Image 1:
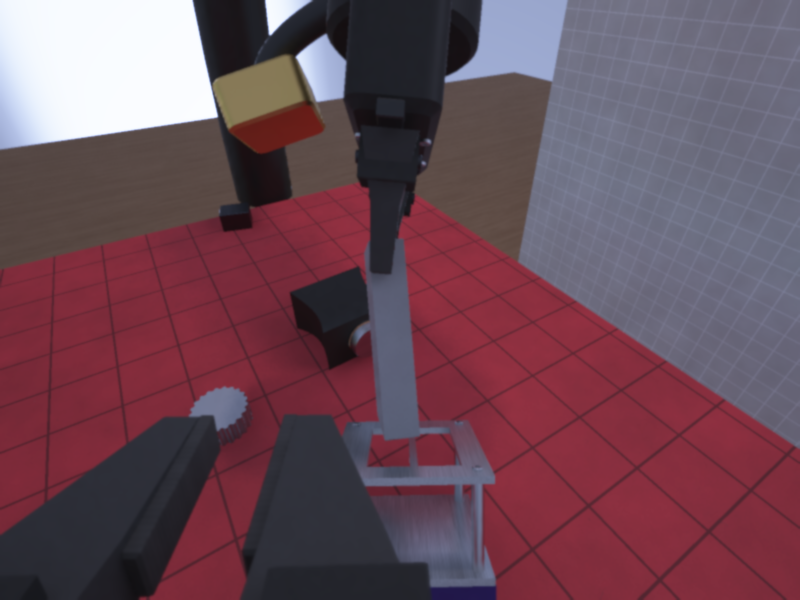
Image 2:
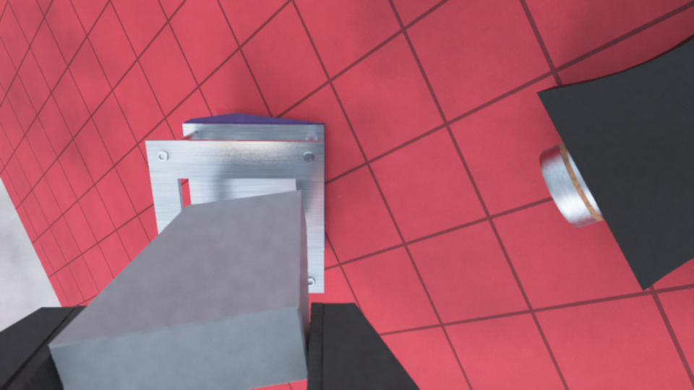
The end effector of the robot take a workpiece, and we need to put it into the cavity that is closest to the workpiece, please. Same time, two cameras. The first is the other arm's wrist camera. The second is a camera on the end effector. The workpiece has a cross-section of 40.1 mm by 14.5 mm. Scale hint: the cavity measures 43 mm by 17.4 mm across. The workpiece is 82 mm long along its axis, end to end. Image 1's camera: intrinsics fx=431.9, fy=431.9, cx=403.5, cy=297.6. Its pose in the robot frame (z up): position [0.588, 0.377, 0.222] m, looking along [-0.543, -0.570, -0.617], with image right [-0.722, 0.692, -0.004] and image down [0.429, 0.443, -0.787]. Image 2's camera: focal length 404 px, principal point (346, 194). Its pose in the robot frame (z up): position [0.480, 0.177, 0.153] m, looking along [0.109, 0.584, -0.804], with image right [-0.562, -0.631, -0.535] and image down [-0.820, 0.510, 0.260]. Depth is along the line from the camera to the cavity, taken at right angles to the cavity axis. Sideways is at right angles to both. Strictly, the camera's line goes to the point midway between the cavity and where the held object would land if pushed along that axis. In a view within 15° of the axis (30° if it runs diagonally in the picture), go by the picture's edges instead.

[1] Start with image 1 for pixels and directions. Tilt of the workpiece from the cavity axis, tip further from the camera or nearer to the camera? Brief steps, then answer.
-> If it were straight, the workpiece would be seen about 71° from end-on
It's seen about 74° from end-on
Its back end leans 74 - 71 = 3° further from the camera, so its tip points nearer to the camera
Answer: nearer
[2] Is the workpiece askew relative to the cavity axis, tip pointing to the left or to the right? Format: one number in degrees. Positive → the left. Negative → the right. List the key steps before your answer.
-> Tip at (396, 425)
50 mm back along its center line: (387, 315)
If it were straight, that would be at (395, 315)
The difference has a component of 7.5 px to the left
At about 2.22 px/mm, that's 7.5 / 2.22 = 3.4 mm
Its back end leans asin(3.4 / 50) = 4° that way, so its tip points to the right
Answer: -4
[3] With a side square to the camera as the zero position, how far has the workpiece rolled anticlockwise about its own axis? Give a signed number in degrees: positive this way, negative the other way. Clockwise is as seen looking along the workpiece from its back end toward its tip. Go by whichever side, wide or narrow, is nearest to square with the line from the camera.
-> 5
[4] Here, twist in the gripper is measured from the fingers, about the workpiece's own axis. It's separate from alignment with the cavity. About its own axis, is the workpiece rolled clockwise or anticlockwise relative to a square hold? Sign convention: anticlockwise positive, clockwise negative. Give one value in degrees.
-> 7
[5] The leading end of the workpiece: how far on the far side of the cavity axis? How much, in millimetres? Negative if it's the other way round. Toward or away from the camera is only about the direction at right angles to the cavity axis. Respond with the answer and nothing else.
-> 4.8
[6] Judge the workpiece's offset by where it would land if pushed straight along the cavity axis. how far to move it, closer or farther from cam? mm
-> closer, 4.8 mm
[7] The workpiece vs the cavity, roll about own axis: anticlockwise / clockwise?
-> anticlockwise
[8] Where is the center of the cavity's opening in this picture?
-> (389, 445)
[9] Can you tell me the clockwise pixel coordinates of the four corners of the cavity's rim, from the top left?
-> (372, 428), (408, 428), (410, 466), (366, 467)
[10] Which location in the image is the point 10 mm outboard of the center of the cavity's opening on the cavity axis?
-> (389, 423)
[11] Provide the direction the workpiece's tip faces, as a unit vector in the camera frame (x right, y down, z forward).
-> [0.08, 1.00, 0.00]
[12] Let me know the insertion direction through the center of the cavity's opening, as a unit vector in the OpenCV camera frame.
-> [0.01, 1.00, 0.05]
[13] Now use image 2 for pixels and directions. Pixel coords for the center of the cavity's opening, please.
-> (238, 200)
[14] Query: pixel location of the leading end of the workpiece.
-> (248, 216)
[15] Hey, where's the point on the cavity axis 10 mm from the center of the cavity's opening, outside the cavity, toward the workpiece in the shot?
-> (232, 210)
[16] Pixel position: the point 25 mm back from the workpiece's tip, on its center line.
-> (237, 241)
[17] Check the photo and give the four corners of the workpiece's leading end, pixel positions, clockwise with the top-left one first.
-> (189, 205), (300, 190), (305, 226), (197, 241)
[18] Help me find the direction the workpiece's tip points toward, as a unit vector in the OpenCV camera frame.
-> [-0.11, -0.25, 0.96]
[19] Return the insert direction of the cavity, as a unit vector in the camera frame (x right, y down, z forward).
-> [-0.05, -0.32, 0.95]
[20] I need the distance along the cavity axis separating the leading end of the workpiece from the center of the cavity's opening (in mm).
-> 7.3
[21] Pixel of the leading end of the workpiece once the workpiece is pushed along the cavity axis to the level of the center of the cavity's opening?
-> (252, 209)
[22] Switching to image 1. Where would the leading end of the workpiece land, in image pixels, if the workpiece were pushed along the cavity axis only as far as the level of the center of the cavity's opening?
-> (397, 441)
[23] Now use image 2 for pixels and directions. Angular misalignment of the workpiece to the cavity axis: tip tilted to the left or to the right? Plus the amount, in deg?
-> 1° left
